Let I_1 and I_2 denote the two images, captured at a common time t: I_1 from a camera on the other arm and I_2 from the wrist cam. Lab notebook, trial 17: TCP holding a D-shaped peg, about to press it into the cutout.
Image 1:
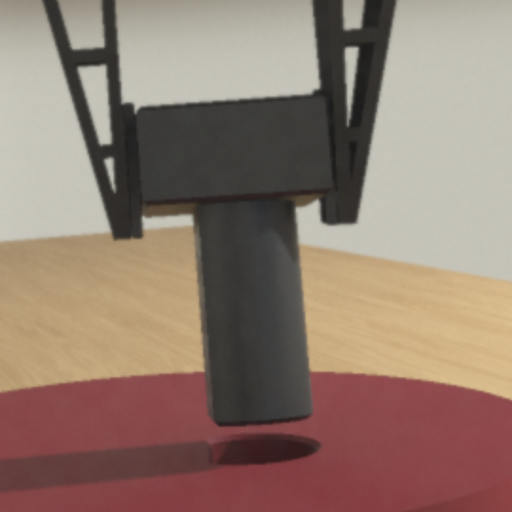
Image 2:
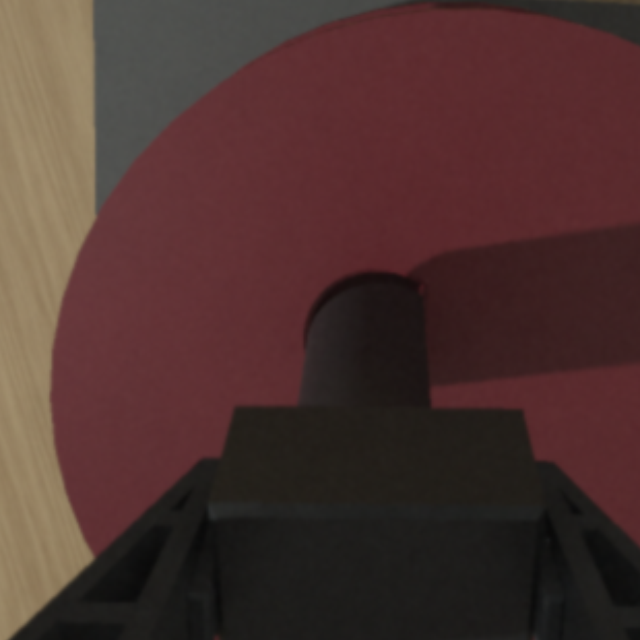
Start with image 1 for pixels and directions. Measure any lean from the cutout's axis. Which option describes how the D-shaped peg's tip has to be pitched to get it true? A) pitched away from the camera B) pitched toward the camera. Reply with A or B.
A
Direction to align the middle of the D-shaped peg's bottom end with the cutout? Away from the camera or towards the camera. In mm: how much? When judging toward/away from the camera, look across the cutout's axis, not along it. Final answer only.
away, 2 mm
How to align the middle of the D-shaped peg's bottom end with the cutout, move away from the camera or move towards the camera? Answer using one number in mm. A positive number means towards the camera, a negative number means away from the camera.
-2
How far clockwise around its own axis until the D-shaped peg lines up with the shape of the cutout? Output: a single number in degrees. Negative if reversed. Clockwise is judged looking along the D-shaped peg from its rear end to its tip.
3
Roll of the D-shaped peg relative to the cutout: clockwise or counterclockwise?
counterclockwise
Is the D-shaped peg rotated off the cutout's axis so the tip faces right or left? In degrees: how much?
right, 1°
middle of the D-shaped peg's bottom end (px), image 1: (248, 421)
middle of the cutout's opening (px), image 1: (250, 448)
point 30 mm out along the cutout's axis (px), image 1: (240, 300)
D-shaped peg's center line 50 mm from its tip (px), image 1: (228, 174)
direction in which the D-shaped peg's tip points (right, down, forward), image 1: [0.07, 0.99, -0.11]
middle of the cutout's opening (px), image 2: (378, 339)
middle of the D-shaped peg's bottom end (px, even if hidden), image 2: (379, 345)
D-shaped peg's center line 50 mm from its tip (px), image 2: (376, 554)
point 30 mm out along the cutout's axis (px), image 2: (377, 419)
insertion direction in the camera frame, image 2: [-0.01, -0.22, 0.98]
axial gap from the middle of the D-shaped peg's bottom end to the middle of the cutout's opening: 6 mm
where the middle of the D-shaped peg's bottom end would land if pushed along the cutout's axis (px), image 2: (380, 331)
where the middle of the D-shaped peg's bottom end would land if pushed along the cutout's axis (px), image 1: (250, 450)
